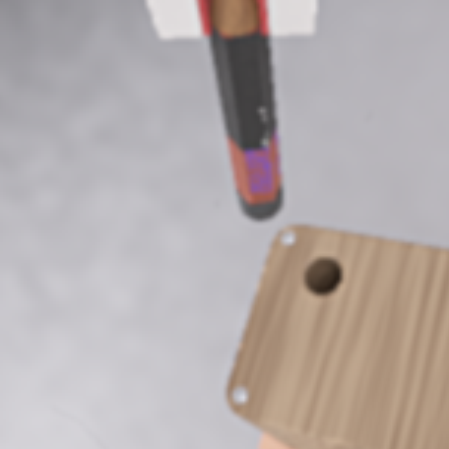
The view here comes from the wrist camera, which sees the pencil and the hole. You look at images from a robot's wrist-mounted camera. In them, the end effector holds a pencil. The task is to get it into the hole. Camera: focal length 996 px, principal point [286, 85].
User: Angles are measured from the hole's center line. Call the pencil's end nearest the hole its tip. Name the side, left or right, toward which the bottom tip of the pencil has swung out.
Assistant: left
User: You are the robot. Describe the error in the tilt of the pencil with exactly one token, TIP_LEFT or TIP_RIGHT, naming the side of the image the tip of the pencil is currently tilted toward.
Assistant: TIP_LEFT
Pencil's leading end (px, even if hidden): [261, 201]
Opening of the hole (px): [322, 274]
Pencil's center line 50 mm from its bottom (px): [247, 98]
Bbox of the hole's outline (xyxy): [303, 255, 342, 294]
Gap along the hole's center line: 51.2 mm
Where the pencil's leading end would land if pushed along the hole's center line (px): [322, 274]
